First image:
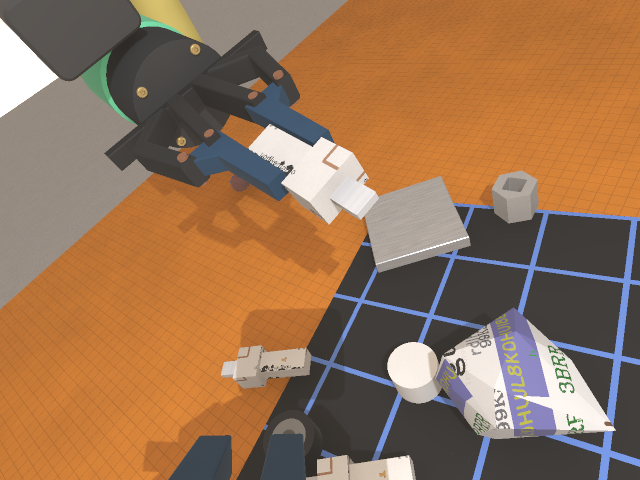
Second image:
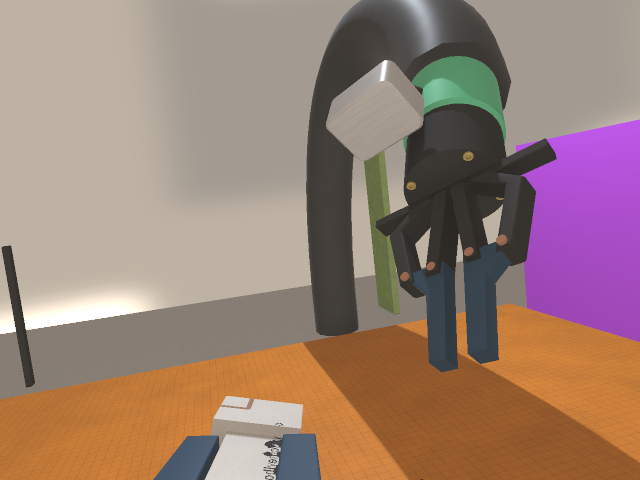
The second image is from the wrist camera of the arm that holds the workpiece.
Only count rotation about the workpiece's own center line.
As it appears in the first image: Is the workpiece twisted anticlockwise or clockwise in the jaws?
anticlockwise
